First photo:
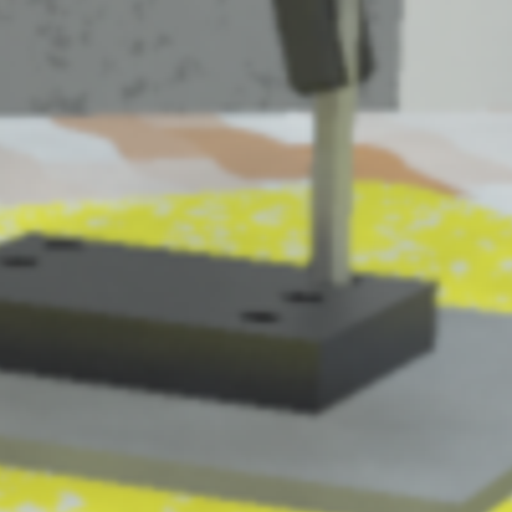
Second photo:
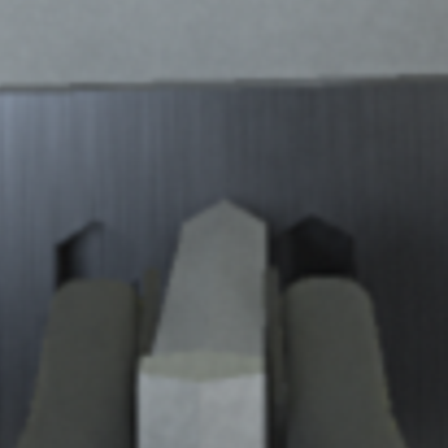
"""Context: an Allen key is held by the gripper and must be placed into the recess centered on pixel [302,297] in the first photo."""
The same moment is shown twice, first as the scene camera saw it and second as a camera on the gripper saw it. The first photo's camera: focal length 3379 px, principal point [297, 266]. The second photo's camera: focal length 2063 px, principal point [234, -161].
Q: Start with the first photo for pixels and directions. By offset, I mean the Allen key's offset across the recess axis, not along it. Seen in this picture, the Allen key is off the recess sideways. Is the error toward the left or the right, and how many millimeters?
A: Toward the right, 4.5 mm

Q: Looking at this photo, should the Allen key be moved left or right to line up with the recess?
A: It should be moved left.

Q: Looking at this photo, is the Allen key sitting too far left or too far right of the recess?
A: It's sitting too far right.

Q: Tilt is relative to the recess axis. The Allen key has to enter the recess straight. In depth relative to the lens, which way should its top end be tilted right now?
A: Toward the lens

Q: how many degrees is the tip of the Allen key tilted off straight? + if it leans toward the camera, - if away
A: +2°

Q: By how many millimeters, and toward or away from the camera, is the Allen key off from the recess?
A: 6.5 mm away from the camera.

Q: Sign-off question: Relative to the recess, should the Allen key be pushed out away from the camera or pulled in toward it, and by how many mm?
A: In toward the camera, 6.5 mm
